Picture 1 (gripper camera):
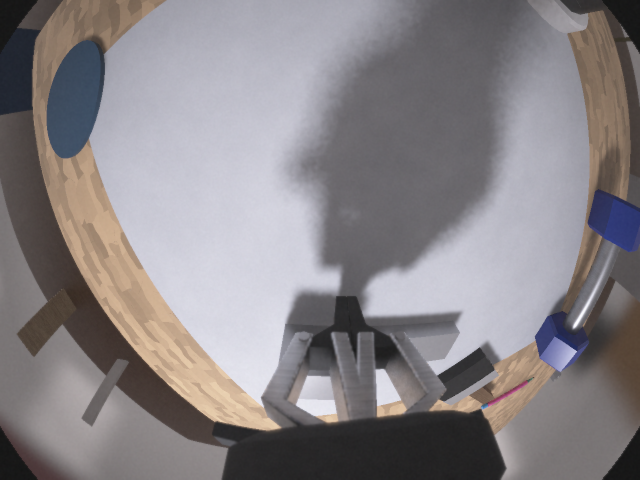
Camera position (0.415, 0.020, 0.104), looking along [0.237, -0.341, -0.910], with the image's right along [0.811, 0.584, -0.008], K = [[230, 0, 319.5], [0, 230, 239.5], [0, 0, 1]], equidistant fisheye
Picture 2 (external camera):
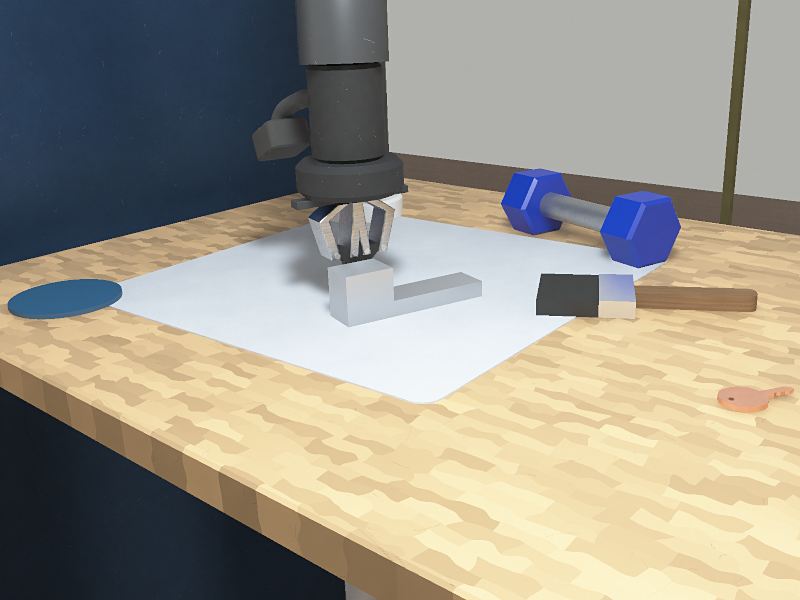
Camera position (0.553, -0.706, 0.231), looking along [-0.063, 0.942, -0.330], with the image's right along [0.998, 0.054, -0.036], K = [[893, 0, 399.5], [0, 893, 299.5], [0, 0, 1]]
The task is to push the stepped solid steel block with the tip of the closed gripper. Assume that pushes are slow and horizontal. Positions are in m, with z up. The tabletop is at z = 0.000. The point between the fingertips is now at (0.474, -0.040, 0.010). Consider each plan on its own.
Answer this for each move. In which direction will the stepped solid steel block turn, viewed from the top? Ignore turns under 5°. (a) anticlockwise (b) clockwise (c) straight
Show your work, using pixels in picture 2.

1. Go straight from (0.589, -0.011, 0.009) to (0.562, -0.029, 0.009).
Center of mass: (389, 292)
Path: (499, 274) to (467, 281)
The line of the push goes through the center of mass.
That leaves almost no lever to turn it.
Answer: c

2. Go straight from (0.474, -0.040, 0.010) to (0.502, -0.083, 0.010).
Center of mass: (389, 292)
Path: (356, 286) to (387, 304)
Looking along the push, its line passes 0.009 m right of the center of mass.
Pushing on the right turns it counterclockwise.
Answer: a

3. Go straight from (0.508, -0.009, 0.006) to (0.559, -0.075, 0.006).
Center of mass: (389, 292)
Path: (400, 278) to (464, 304)
Looking along the push, its line passes 0.040 m left of the center of mass.
Pushing on the left turns it clockwise.
Answer: b
